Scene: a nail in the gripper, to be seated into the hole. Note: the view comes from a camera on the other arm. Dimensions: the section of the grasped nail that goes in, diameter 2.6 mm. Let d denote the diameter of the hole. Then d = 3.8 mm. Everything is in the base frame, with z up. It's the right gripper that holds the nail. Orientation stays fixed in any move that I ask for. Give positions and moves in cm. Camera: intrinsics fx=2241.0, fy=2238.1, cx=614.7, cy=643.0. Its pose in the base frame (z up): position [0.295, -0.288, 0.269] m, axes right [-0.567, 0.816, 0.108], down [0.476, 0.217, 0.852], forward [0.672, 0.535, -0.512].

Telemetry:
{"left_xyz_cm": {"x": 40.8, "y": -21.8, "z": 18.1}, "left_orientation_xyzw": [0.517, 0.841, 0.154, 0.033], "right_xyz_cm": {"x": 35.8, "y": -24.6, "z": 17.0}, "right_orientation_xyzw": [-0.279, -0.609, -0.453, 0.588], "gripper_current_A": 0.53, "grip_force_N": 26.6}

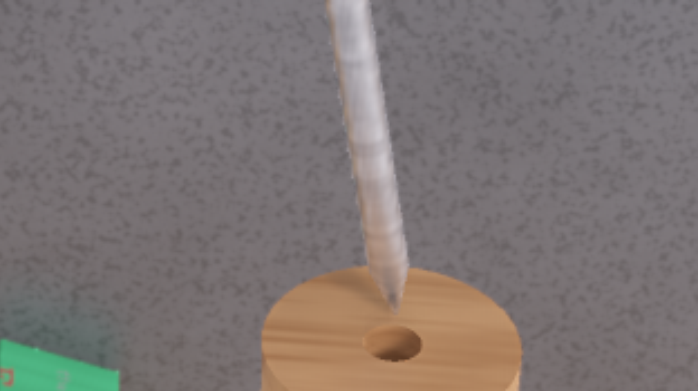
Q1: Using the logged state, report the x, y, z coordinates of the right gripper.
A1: {"x": 35.8, "y": -24.6, "z": 17.0}

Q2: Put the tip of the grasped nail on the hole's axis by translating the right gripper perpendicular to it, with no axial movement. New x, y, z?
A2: {"x": 35.8, "y": -24.7, "z": 17.3}
